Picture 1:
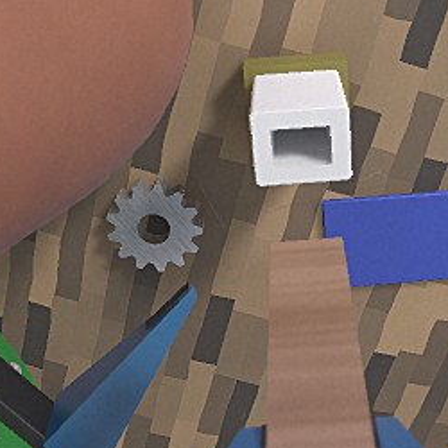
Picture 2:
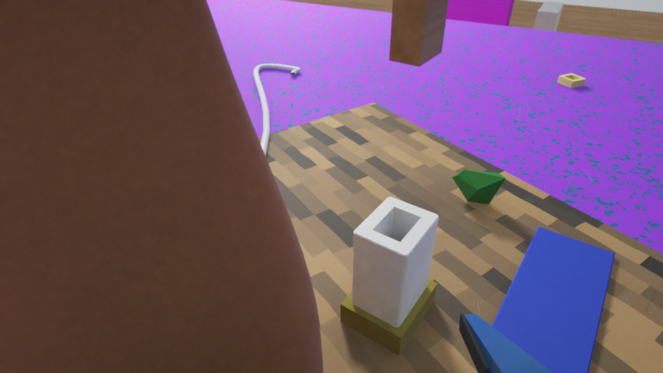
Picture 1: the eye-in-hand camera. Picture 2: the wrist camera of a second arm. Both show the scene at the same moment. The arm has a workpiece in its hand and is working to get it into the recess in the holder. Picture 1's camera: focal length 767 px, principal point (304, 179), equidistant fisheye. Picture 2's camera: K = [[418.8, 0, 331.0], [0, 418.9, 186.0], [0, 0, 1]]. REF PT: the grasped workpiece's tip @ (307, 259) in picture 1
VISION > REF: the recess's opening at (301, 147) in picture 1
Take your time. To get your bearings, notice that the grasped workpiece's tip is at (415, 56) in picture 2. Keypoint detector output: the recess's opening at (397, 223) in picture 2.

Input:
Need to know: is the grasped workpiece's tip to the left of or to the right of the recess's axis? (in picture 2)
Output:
Right

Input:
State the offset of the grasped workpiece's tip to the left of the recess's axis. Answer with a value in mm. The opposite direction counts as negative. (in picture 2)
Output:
-0.6

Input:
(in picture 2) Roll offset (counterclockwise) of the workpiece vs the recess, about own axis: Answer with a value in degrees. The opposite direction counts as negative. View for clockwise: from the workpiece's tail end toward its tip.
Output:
0
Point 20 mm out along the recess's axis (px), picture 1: (303, 174)
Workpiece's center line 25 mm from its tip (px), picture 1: (312, 327)
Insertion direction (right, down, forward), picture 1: [-0.03, -0.39, 0.92]
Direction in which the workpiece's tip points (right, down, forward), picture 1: [-0.03, -0.39, 0.92]
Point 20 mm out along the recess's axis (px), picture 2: (401, 178)
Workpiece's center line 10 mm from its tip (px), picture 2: (419, 19)
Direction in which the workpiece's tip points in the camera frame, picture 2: [0.02, 0.82, 0.57]
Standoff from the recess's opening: 62.6 mm
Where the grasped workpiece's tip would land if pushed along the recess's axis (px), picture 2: (398, 225)
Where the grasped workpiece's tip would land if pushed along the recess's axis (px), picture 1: (299, 150)
